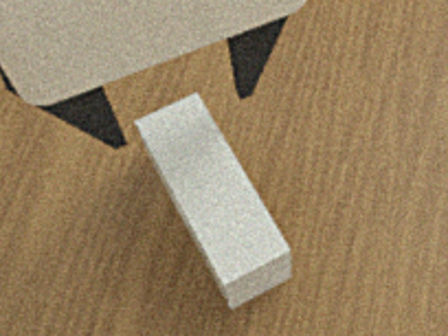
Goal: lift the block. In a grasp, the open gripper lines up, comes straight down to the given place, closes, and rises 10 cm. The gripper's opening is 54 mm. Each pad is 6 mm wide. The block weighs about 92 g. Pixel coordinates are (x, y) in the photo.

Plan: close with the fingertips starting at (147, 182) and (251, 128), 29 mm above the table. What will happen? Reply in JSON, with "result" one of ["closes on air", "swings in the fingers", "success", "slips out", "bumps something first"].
{"result": "success"}
